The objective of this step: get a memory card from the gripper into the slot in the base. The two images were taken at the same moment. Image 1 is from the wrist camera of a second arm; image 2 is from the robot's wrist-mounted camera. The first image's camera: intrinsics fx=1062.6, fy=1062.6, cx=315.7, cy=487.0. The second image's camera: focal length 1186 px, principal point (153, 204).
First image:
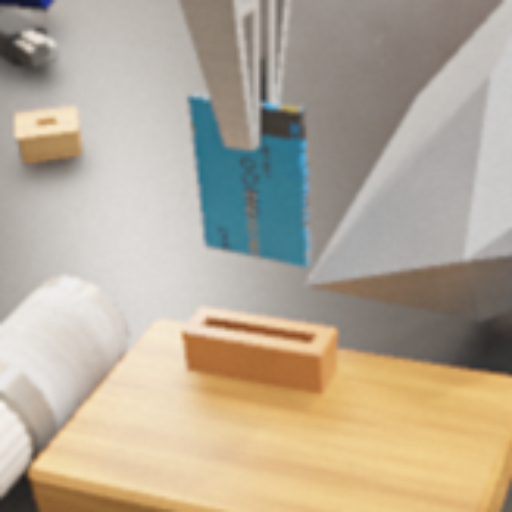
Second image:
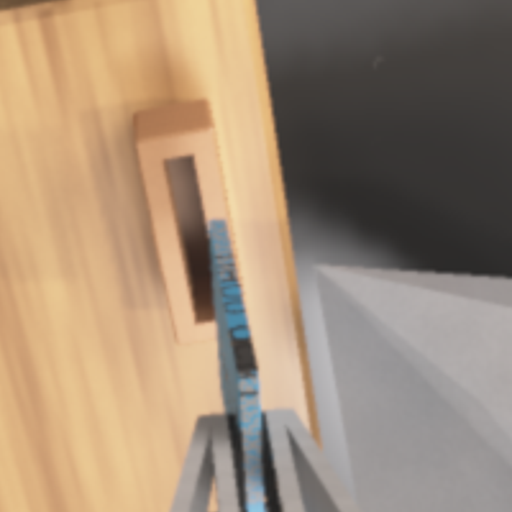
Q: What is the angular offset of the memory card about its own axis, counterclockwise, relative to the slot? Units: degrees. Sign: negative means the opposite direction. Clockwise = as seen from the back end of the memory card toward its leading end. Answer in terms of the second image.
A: -6
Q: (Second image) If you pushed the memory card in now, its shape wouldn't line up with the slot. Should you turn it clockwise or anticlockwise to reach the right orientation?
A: Turn it anticlockwise.
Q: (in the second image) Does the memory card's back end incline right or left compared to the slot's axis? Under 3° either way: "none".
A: none
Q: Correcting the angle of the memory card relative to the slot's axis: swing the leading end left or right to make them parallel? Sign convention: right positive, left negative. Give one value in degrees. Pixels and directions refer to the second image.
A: 1
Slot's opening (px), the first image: (257, 329)
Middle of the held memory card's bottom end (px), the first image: (257, 255)
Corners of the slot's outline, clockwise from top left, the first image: (207, 315), (317, 333), (311, 344), (199, 325)
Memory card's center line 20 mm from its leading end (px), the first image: (249, 163)
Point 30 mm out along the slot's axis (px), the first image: (245, 201)
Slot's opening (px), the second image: (194, 242)
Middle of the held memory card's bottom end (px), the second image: (222, 303)
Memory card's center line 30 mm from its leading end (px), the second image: (251, 458)
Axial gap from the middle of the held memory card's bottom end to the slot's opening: 16.6 mm
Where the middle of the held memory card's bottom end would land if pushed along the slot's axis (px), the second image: (213, 240)
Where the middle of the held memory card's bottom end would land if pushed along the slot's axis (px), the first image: (263, 323)
